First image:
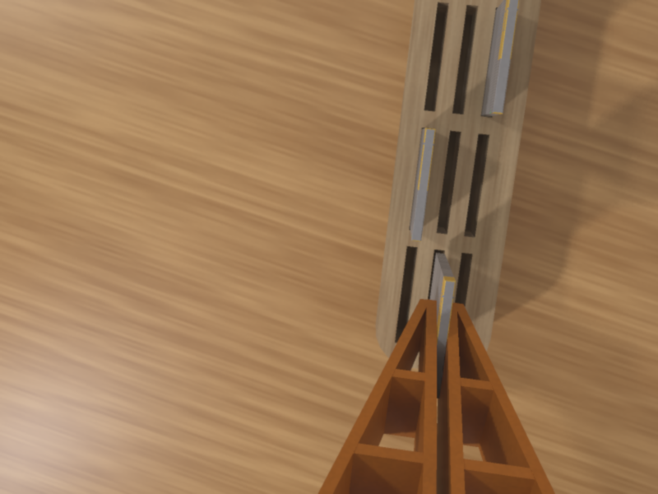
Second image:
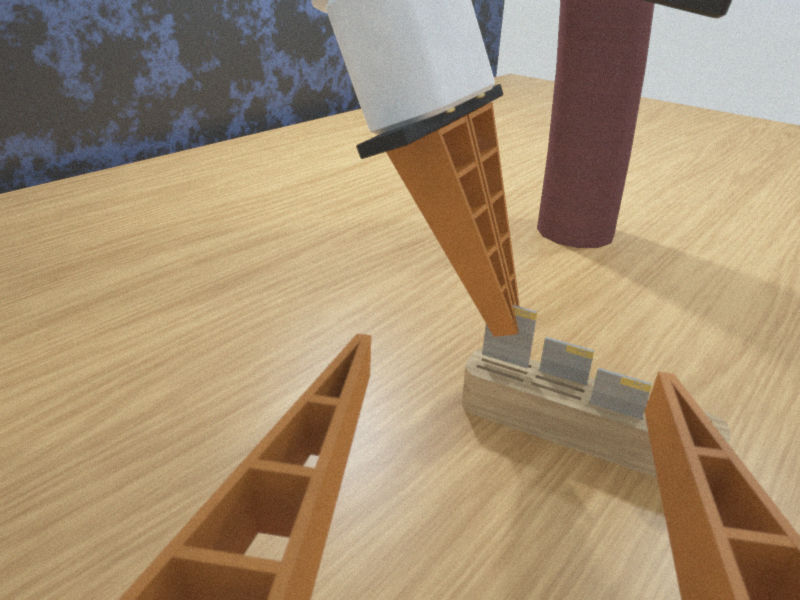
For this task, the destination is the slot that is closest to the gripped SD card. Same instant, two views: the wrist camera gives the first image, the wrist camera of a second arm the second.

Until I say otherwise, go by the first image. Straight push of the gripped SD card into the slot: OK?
Yes. It's lined up and straight, so guide it straight in.
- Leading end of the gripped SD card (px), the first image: (433, 302)
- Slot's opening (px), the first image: (433, 298)
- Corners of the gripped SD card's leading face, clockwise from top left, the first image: (436, 252), (444, 253), (431, 350), (423, 349)
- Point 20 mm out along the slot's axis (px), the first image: (437, 320)
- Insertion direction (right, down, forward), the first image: [0.10, -0.16, 0.98]
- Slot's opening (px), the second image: (504, 366)
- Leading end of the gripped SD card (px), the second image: (504, 360)
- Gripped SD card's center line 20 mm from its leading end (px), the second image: (509, 327)
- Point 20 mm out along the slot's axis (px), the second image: (508, 332)
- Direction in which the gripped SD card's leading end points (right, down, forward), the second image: [-0.05, 0.87, 0.50]
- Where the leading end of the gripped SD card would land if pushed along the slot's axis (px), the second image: (504, 366)
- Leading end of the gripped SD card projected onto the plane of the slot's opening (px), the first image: (433, 298)

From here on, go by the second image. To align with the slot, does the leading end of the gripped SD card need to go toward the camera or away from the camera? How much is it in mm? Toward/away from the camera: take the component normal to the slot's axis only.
0 mm
